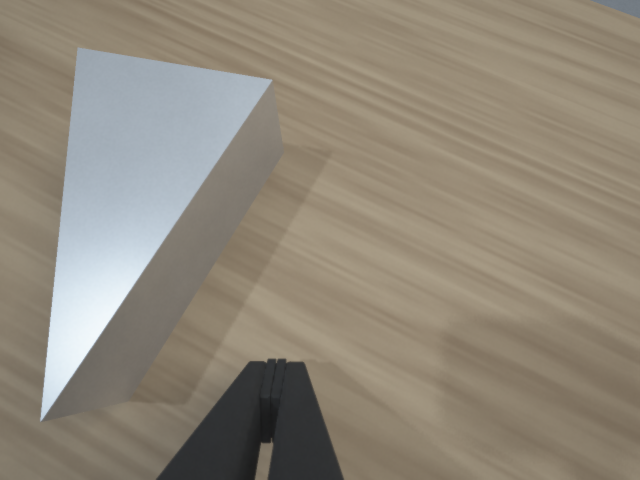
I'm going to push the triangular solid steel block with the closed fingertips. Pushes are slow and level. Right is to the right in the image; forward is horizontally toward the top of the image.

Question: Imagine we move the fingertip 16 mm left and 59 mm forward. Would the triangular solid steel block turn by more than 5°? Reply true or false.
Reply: true
